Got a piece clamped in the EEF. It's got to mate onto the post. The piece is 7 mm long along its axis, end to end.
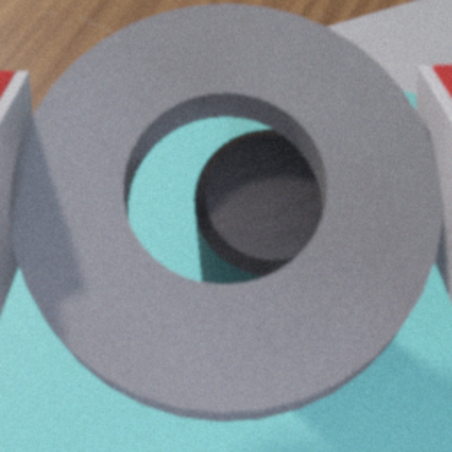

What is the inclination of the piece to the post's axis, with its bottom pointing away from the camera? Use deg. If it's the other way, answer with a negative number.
0
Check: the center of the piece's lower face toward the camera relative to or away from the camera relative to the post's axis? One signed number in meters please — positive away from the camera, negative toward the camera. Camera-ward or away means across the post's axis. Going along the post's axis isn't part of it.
-0.004
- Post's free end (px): [272, 195]
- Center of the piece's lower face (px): [225, 204]
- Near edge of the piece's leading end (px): [212, 421]
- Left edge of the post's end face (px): [206, 191]
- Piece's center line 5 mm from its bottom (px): [225, 190]
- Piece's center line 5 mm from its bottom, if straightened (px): [225, 190]
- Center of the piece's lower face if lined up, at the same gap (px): [273, 180]
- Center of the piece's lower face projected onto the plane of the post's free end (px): [225, 217]
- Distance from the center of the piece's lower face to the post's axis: 0.007 m
